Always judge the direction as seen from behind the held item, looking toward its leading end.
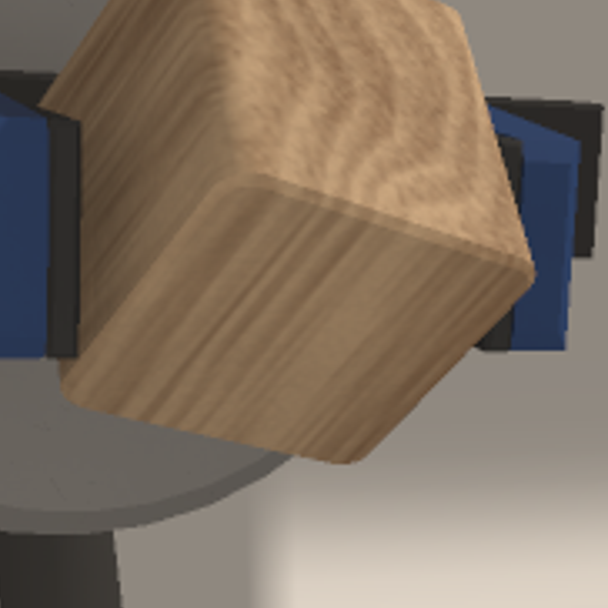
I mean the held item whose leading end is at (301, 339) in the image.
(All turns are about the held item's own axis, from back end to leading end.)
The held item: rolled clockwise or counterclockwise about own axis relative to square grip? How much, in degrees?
counterclockwise, 17°
